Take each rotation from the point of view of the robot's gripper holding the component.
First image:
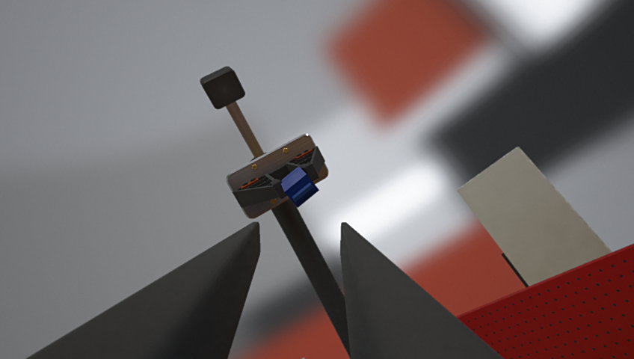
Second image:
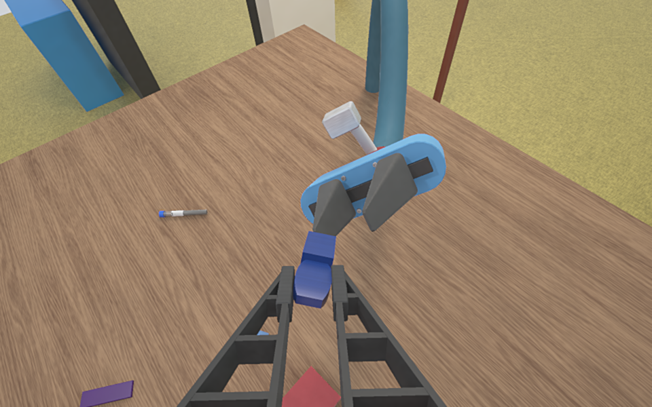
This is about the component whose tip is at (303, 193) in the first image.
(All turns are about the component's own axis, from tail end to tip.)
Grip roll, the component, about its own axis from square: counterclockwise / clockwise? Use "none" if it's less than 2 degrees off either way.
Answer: clockwise
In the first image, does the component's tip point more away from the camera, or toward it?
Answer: toward
